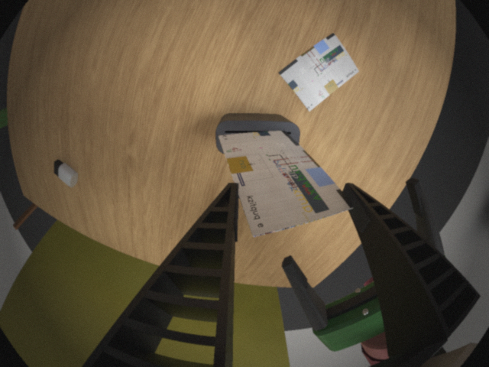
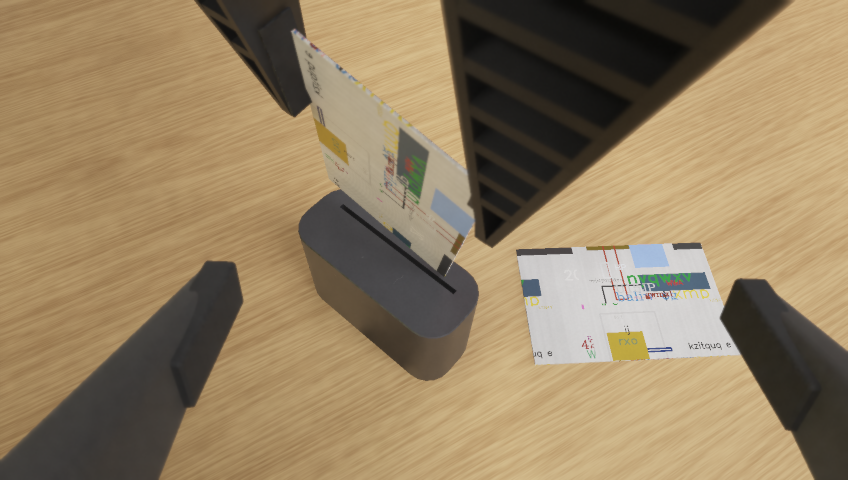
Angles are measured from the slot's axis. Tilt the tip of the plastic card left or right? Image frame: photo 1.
Right
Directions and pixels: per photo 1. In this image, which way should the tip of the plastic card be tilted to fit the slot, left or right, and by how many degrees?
Right, 13 degrees
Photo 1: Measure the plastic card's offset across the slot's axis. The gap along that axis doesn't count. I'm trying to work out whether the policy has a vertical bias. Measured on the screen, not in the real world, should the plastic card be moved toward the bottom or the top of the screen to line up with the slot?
Bottom
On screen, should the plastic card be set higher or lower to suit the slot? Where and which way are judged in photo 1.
lower
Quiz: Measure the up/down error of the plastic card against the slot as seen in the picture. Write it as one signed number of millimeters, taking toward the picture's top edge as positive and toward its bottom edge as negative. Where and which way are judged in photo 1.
+1.1 mm
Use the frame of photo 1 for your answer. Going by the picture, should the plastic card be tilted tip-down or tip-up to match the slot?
tip-down
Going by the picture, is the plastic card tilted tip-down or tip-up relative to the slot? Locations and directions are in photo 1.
tip-up
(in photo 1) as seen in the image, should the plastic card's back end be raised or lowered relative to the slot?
it should be raised.
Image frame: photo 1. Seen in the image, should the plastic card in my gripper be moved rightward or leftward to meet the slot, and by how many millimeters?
Rightward, 5.2 mm
